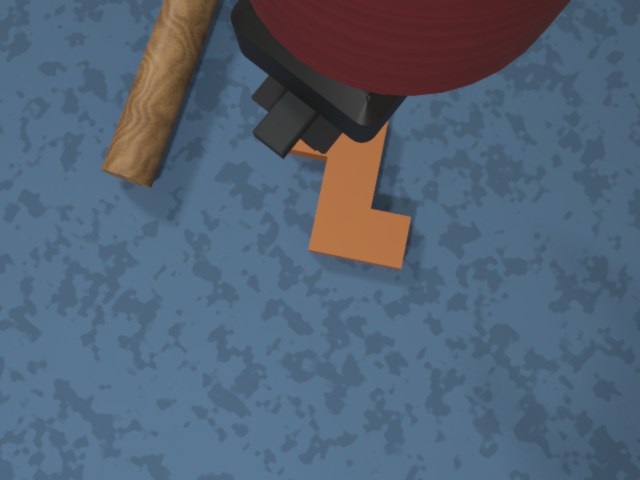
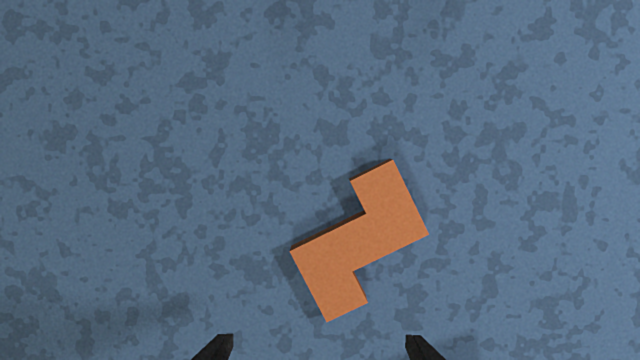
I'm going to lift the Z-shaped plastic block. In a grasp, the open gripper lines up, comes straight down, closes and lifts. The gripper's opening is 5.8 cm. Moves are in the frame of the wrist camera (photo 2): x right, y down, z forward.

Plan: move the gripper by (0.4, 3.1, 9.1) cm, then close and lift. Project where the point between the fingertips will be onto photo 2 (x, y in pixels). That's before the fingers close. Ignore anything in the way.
(327, 332)

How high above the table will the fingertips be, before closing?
0.6 cm

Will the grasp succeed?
No
